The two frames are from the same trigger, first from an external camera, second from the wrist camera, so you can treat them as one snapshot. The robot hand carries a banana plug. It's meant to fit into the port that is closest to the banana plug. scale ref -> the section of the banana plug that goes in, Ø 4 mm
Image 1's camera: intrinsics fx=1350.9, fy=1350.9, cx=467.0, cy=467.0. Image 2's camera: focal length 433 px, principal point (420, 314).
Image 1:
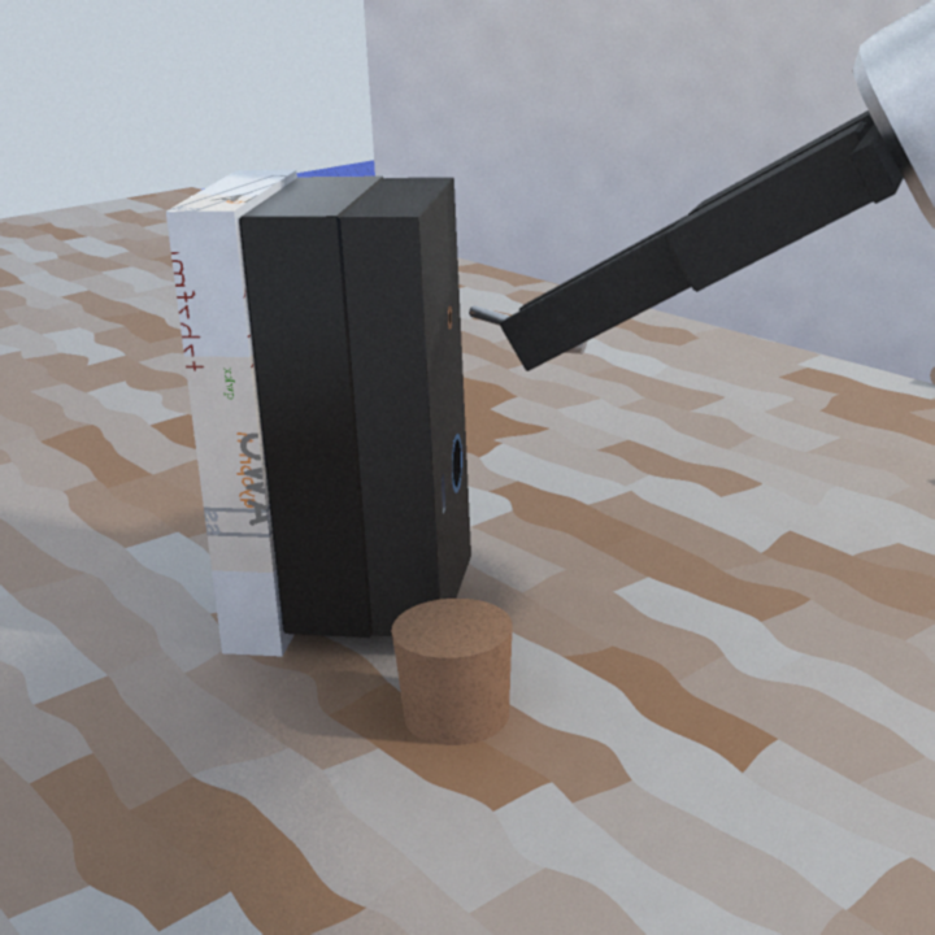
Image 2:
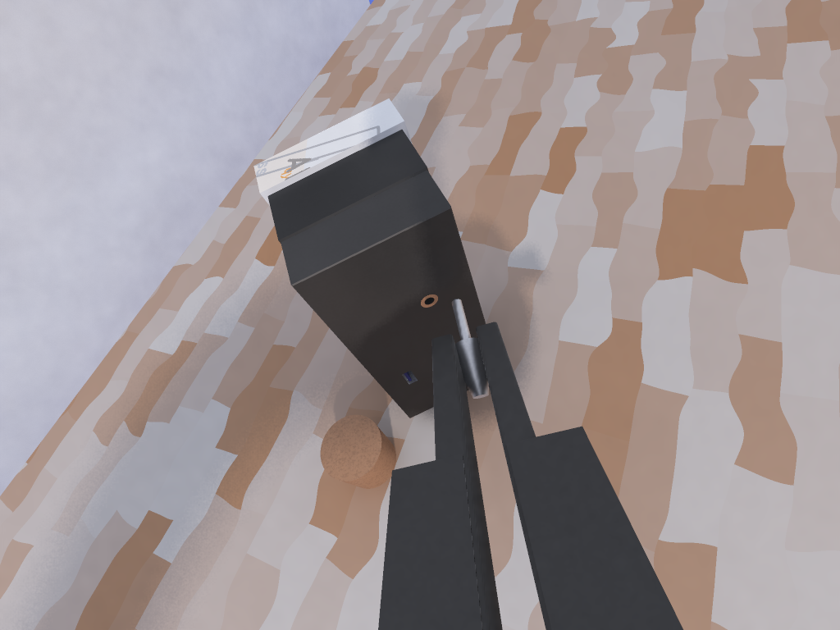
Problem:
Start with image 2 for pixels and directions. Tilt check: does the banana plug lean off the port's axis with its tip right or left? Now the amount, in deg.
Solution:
13 deg right

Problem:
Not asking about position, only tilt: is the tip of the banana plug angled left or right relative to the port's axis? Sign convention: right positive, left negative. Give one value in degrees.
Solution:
+13

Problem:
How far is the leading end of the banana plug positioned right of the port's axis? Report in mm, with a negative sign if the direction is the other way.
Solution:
+9.6

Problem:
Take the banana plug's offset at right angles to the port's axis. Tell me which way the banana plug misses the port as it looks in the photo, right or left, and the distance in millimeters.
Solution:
Right, 9.6 millimeters

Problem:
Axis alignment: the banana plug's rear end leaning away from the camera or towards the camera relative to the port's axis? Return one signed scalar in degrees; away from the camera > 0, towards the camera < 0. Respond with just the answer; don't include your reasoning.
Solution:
+13

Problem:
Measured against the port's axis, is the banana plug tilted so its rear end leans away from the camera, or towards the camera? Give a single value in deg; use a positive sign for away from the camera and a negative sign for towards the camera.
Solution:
+13
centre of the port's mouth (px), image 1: (449, 317)
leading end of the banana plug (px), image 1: (470, 310)
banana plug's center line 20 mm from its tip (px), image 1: (528, 328)
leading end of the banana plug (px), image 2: (456, 300)
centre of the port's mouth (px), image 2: (429, 300)
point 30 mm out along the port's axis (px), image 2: (458, 359)
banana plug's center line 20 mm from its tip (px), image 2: (468, 347)
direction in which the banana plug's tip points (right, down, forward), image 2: [-0.20, -0.91, 0.37]
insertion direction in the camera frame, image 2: [-0.34, -0.73, 0.59]
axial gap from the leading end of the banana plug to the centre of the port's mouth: 5.1 mm
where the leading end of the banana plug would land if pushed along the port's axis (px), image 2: (451, 291)
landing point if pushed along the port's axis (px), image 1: (455, 310)

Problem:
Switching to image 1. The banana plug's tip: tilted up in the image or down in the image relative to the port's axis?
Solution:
up
